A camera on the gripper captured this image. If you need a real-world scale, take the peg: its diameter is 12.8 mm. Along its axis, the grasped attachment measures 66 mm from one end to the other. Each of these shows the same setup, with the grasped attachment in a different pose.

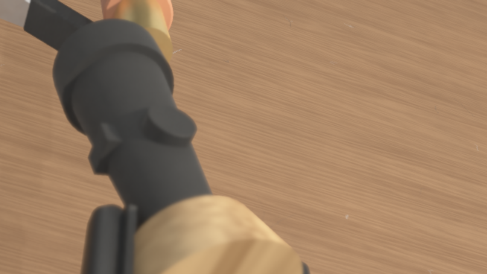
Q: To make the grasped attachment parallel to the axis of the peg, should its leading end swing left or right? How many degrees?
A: right, 10°

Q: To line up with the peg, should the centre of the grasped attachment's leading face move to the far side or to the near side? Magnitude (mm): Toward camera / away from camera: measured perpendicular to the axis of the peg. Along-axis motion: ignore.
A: far side, 6 mm

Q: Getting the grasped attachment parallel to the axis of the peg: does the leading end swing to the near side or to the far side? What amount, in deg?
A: far side, 5°
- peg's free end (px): x=146, y=51
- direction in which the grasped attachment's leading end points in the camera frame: [-0.32, -0.69, 0.65]
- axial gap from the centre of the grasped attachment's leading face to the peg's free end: 14 mm

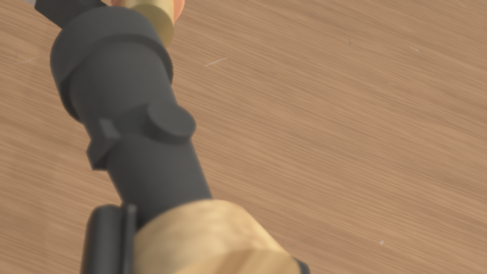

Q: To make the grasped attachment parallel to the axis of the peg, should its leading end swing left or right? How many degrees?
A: right, 20°

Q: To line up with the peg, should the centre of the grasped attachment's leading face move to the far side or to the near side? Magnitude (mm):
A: near side, 2 mm

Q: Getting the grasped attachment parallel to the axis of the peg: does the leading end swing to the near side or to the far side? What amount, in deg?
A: far side, 8°
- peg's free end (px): x=145, y=31
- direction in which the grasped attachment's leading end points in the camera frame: [-0.32, -0.74, 0.60]
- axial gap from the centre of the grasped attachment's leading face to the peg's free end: 9 mm

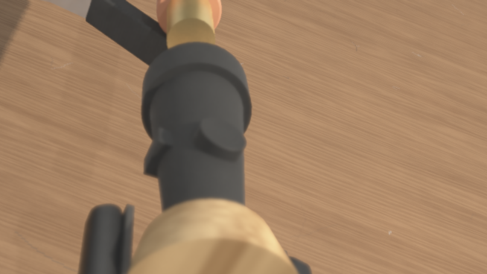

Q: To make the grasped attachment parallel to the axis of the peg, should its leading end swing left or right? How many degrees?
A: 0°

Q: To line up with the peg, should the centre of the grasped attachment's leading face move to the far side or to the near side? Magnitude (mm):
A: 0 mm

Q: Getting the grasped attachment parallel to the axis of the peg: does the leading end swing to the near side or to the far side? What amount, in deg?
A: 0°
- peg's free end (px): x=191, y=41
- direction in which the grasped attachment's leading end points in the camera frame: [-0.01, -0.65, 0.76]
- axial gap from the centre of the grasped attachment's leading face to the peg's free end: 26 mm
